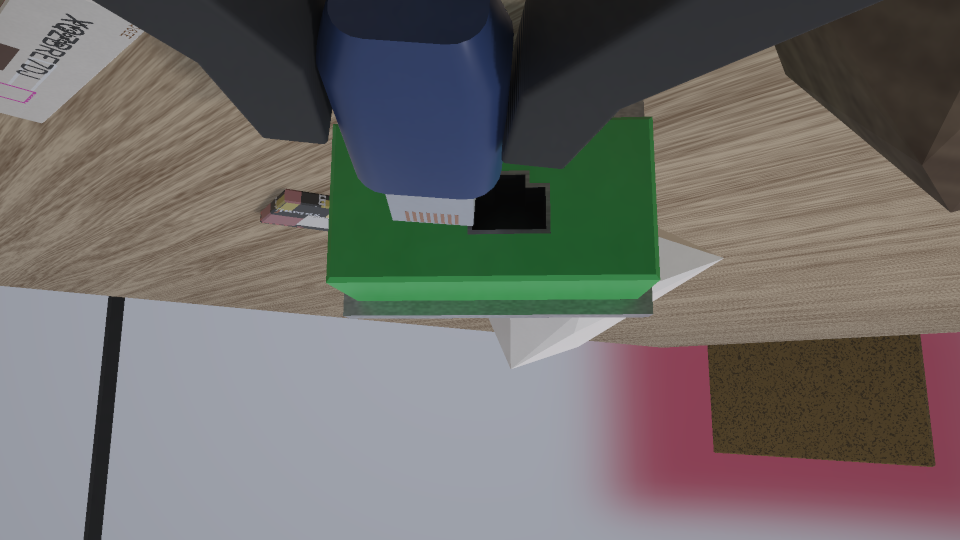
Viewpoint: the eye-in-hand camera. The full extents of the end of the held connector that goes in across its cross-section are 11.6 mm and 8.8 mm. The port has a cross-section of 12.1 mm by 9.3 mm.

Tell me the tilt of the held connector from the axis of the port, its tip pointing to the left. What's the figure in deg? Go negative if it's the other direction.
6
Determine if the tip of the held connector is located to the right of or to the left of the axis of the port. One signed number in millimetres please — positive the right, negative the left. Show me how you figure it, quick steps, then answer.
Tip at (435, 202), port at (508, 208)
Gap along the axis ≈ 12.5 mm
Pushed straight in, it lands at (444, 224)
Its miss has a component of 65.8 px to the left
Scale that way ≈ 6.1 px/mm
Offset = 65.8 / 6.1 = 10.8 mm
So: -10.8
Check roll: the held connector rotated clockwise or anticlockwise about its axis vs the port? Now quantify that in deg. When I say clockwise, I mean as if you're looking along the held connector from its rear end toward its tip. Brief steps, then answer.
Across its tip, its midline runs from (395, 200) to (474, 205)
Matched to the port, that would run from (395, 202) to (474, 203)
So it's rolled about 4° clockwise
So: 4 degrees clockwise
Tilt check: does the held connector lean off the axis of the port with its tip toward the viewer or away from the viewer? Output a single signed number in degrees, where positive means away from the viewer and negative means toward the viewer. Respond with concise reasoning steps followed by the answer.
If it were straight, the held connector would be seen about 18° from end-on
It's seen about 24° from end-on
Its rear end leans 24 - 18 = 6° away from the viewer, so its tip points toward the viewer
So: -6
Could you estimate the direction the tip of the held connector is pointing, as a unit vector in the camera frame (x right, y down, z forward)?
[-0.01, 0.31, 0.95]
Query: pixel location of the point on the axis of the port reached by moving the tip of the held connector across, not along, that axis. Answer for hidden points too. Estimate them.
(507, 185)
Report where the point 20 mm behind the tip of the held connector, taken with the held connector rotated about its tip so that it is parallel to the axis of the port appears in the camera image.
(413, 155)
